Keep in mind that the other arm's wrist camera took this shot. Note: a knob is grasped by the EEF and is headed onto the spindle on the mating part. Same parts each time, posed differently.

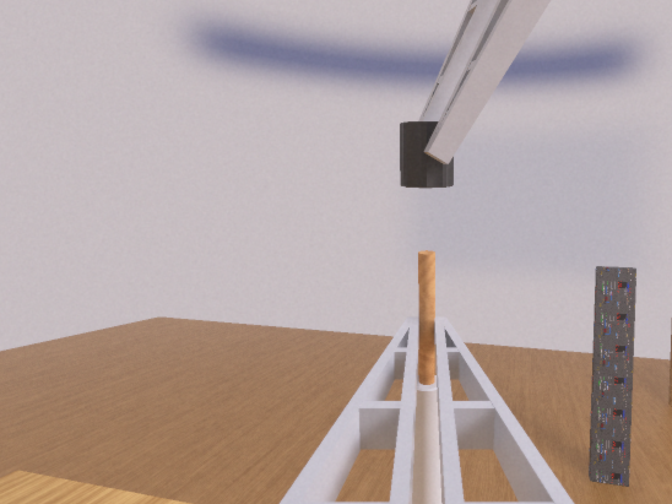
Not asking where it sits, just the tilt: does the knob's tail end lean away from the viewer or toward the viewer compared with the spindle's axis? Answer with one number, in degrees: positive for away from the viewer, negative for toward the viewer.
0
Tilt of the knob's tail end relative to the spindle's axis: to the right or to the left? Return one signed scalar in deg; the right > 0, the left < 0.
0
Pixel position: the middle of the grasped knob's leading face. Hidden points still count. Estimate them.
(426, 186)

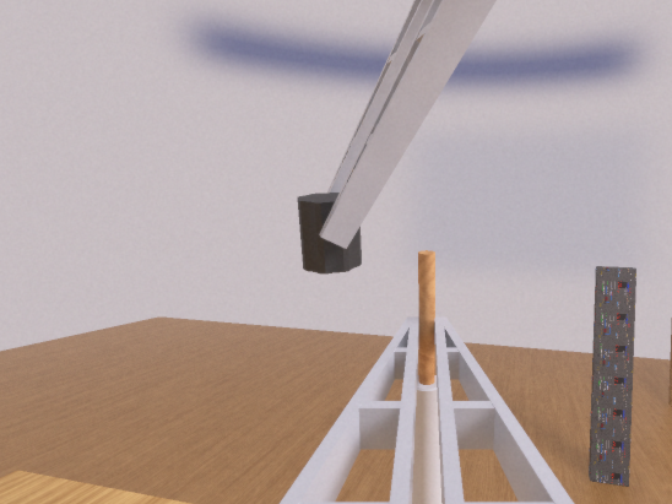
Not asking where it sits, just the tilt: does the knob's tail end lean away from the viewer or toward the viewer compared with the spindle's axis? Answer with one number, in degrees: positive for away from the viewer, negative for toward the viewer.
-4
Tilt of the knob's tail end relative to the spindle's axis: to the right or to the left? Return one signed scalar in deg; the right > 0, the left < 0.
-1
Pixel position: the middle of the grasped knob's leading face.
(332, 264)

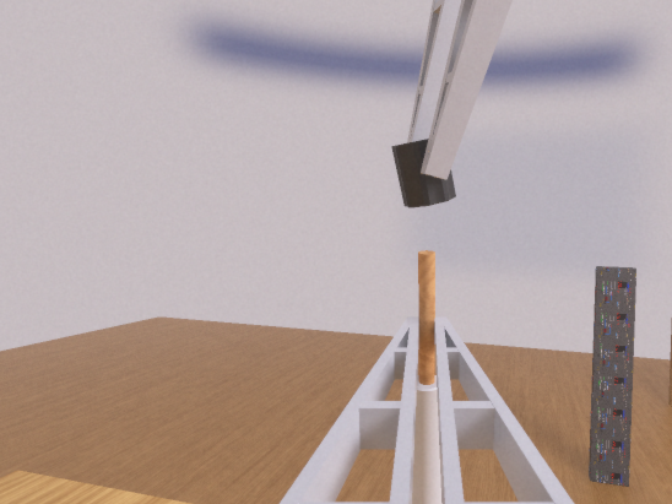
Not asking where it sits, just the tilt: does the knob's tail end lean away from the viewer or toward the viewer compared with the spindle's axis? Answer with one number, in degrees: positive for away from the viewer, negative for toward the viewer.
-2
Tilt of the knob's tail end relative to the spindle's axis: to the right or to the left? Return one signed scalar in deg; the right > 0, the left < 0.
-11
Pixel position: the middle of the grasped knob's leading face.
(430, 201)

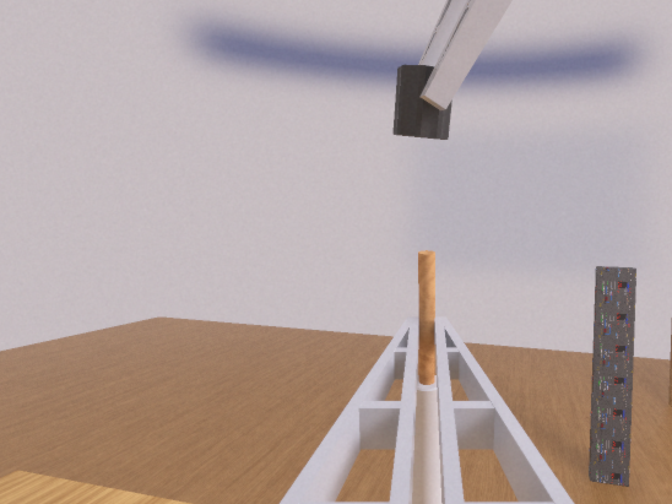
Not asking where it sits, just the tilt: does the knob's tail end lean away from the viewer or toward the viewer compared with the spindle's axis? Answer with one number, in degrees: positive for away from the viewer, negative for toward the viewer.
-2
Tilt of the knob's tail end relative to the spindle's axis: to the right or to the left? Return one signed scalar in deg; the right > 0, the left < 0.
5
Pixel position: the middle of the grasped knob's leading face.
(420, 137)

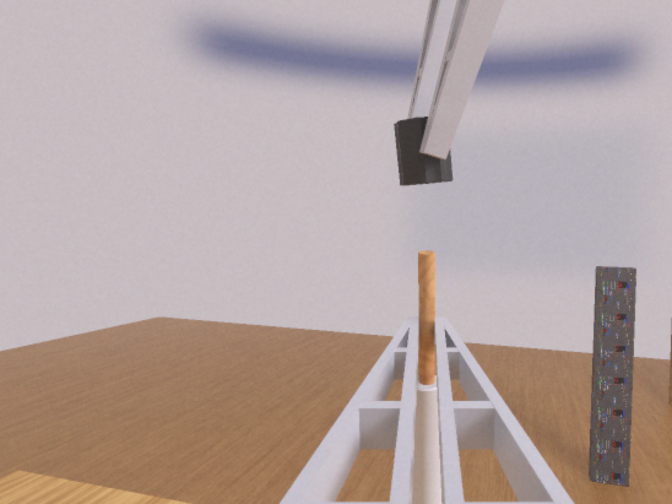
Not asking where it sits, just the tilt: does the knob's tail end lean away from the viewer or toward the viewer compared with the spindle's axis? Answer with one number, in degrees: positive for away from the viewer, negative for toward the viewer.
5
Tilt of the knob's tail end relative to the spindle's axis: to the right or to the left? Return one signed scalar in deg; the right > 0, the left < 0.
-5
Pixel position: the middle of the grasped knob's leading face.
(426, 183)

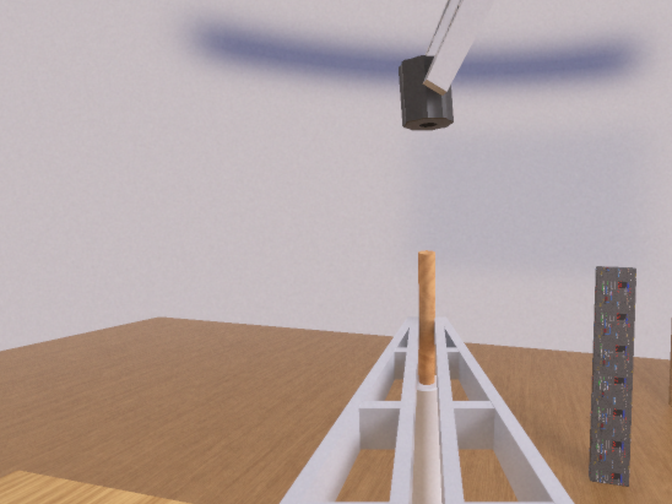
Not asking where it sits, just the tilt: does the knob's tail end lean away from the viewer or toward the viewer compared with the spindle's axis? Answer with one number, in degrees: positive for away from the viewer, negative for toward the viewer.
10
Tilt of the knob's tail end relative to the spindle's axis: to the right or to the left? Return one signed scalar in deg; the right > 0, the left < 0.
-4
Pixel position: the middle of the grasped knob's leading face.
(428, 125)

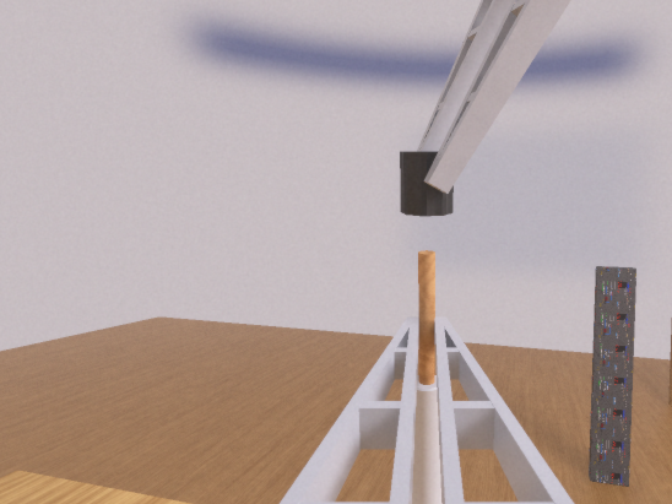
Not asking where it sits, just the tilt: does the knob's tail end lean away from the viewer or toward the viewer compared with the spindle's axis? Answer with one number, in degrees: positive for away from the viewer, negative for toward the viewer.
0
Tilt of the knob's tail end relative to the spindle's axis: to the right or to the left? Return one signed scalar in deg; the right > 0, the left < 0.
0
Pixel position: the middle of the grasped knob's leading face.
(426, 212)

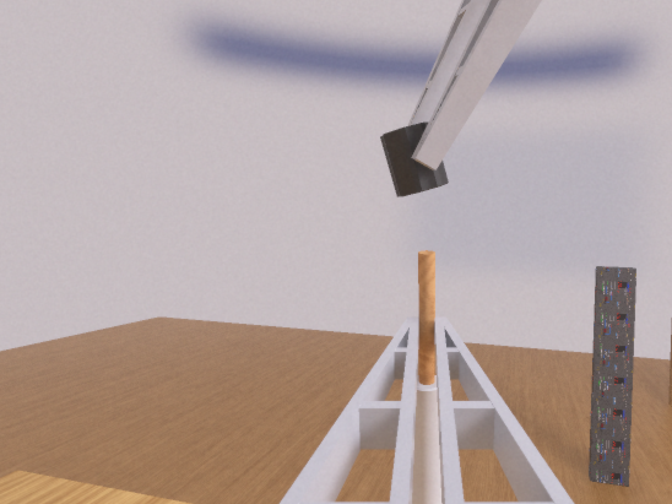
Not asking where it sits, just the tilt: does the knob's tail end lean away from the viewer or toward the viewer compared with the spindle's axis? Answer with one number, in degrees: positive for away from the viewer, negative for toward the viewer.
2
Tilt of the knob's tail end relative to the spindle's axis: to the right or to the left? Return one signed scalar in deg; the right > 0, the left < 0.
-15
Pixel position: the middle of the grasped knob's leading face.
(422, 190)
